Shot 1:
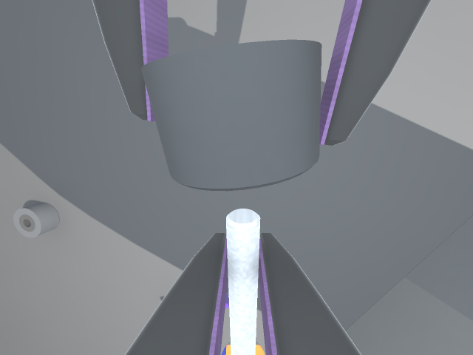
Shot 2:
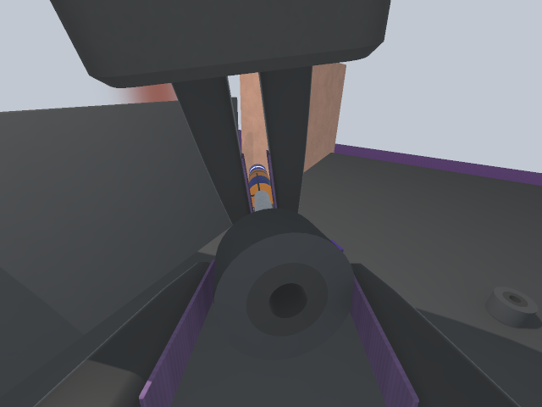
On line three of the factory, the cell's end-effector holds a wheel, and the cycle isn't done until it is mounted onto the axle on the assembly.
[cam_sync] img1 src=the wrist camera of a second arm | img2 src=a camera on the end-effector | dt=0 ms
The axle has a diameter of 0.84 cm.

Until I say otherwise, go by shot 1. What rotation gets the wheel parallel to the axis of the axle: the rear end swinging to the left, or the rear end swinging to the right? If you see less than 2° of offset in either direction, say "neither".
Right
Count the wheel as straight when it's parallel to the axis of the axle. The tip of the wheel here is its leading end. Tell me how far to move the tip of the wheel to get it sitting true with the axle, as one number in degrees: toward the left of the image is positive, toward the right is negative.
7°
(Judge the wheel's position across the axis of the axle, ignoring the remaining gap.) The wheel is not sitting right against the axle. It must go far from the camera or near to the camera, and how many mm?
Near to the camera, by 1.6 mm.
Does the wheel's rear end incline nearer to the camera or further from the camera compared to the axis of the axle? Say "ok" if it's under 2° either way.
ok
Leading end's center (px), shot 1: (243, 161)
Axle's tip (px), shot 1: (243, 215)
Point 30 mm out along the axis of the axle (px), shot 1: (243, 78)
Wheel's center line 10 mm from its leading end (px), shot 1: (238, 115)
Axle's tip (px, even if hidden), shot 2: (268, 237)
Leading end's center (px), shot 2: (271, 260)
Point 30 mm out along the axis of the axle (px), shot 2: (276, 288)
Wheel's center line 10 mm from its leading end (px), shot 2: (278, 277)
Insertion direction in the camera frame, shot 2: [-0.10, -0.29, 0.95]
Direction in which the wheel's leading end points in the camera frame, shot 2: [-0.22, -0.28, 0.94]
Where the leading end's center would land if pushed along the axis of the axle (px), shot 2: (268, 241)
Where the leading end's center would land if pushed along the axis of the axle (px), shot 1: (243, 212)
